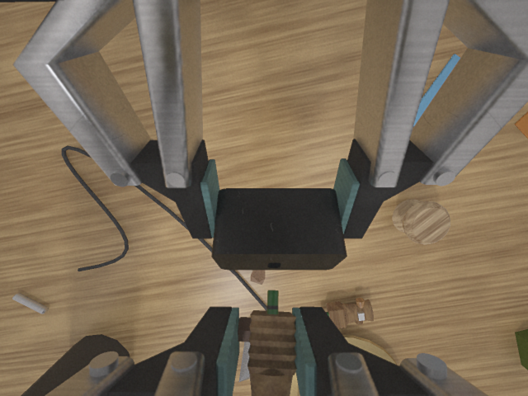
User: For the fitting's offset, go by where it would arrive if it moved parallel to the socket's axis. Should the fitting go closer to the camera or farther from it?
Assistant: Farther

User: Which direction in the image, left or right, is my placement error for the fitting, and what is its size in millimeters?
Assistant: Left, 0.6 mm

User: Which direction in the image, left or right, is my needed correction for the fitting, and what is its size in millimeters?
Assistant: Right, 0.6 mm

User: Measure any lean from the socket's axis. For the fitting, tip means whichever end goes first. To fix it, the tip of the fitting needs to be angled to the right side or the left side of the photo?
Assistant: It needs to be angled to the left side.

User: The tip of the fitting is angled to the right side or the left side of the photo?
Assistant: It is angled to the right side.

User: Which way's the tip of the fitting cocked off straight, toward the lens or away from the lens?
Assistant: Toward
